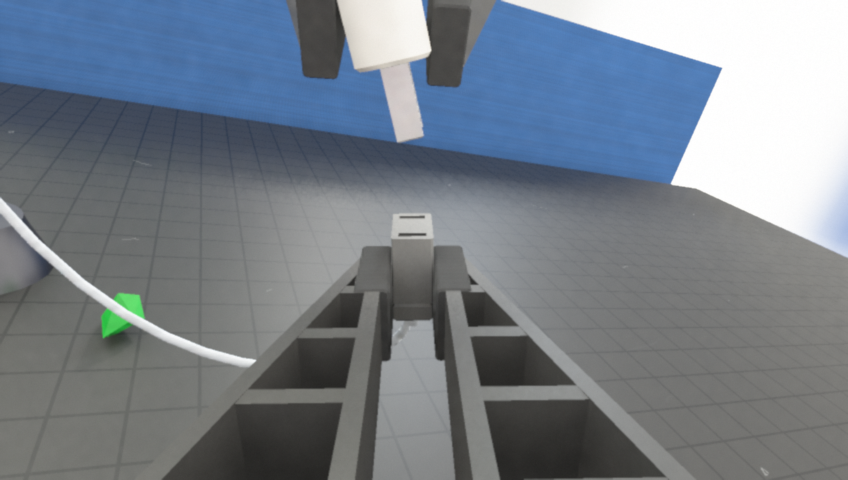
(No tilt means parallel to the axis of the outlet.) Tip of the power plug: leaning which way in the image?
Right
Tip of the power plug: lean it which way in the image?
Left
